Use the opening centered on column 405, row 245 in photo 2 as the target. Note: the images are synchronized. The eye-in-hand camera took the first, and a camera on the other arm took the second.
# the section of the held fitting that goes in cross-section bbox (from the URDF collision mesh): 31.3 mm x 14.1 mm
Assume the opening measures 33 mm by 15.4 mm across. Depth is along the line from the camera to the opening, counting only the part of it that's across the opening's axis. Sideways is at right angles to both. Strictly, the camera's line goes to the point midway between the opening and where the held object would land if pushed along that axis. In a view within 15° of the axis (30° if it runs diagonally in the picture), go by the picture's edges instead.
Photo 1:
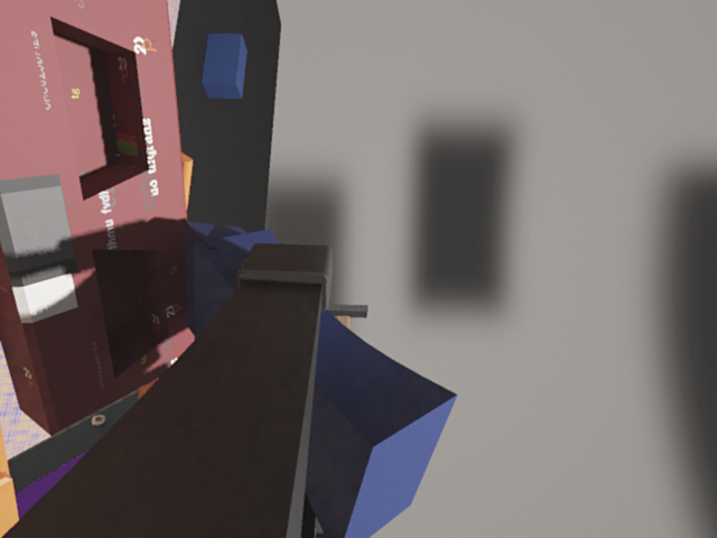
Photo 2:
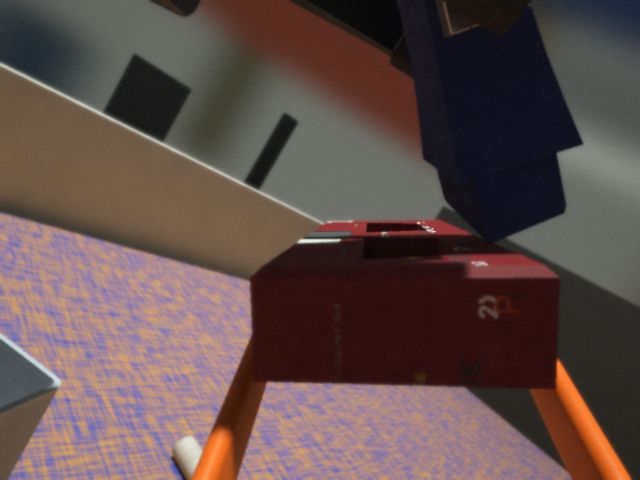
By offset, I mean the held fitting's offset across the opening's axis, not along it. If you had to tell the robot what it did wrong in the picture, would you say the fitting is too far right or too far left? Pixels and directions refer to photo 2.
I'd say it's too far right.
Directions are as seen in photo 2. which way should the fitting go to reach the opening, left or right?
left
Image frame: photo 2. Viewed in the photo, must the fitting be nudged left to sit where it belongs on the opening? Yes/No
Yes
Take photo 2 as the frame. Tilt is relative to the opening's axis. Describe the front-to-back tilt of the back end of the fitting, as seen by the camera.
Leaning toward the camera
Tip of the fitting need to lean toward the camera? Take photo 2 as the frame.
Yes
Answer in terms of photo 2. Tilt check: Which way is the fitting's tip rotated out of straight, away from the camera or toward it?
The tip is rotated 14° away from the camera.
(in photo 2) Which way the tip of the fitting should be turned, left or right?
It should be turned to the left.
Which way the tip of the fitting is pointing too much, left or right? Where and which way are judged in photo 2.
It points too much to the right.
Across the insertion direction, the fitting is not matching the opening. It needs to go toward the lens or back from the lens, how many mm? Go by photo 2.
Toward the lens, 8.5 mm.
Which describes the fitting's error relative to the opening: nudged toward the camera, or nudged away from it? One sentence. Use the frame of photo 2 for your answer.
It's nudged away from the camera.
